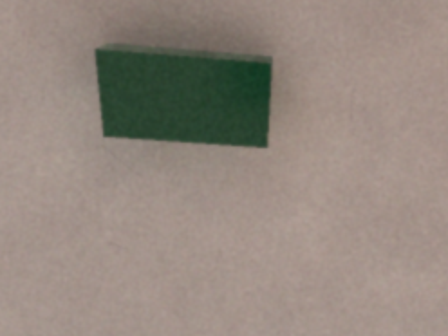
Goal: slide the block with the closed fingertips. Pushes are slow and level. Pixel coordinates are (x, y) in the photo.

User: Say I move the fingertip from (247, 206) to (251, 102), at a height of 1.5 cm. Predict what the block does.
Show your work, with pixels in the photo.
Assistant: In the photo, it goes mostly up.
The center of mass is at (188, 96).
The push's line passes right of the center of mass.
Pushing up, right of the center of mass, turns it counterclockwise.
Answer: It slides, and turns counterclockwise by about 30° (seen from above).
